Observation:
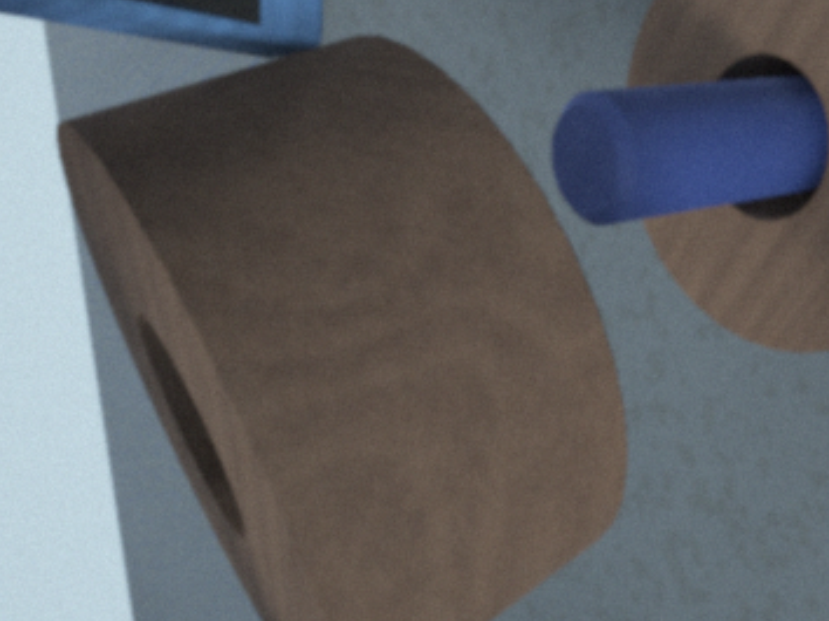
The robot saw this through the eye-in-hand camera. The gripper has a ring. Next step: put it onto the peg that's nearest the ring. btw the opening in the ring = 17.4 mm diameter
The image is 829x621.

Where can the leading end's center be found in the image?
(445, 298)
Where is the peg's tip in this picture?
(582, 160)
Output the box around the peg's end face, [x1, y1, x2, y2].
[551, 104, 617, 215]
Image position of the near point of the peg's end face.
(616, 151)
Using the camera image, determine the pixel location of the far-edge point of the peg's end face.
(552, 168)
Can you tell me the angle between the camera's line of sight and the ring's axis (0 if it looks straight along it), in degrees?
68°
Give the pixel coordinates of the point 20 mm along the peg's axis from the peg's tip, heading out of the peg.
(370, 186)
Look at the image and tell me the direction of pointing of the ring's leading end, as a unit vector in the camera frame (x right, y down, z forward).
[0.77, -0.36, 0.53]
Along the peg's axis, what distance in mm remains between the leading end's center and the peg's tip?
13.6 mm
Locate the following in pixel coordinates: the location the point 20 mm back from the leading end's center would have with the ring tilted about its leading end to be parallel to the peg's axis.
(192, 352)
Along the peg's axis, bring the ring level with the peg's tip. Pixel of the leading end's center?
(577, 270)
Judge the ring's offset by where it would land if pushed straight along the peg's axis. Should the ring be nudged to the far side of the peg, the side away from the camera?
No
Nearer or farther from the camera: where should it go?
nearer
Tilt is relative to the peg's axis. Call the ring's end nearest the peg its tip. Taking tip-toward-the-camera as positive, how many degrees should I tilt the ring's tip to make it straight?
-2 degrees
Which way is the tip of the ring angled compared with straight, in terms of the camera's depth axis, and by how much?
Toward the camera, 2°
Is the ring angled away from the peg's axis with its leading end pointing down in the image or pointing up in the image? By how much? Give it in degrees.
Up, 14°
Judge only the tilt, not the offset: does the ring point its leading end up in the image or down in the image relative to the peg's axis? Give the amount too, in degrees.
Up, 14°
